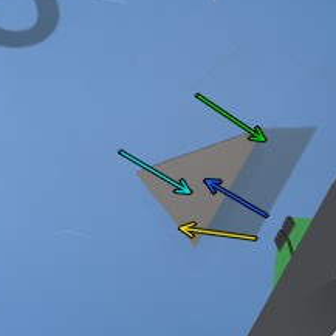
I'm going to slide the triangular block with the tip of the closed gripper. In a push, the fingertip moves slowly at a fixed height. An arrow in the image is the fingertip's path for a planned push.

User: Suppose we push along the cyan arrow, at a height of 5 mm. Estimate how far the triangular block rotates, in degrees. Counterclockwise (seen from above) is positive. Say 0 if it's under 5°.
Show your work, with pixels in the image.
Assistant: The push goes from (120, 152) to (189, 192).
In the image, it goes mostly right.
The center of mass is at (200, 179).
The push's line passes below the center of mass.
Pushing right, below the center of mass, turns it counterclockwise.
Answer: 27
